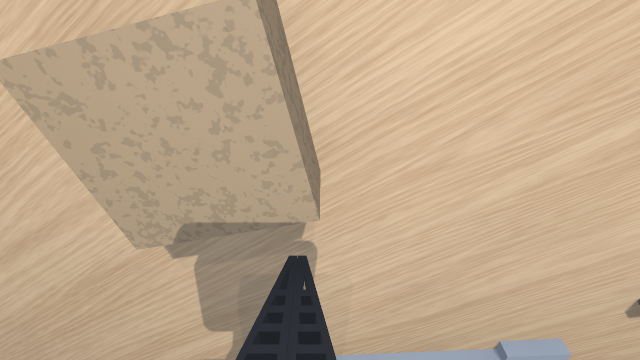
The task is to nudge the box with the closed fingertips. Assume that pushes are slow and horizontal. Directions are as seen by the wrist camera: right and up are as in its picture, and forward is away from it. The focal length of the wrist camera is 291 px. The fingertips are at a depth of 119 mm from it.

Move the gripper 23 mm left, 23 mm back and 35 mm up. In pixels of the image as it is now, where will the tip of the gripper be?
(222, 176)

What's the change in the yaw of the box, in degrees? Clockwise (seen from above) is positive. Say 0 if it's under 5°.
0

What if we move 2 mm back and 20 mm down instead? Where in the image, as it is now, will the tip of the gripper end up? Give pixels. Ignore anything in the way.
(297, 312)

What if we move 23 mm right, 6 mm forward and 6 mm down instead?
(351, 271)
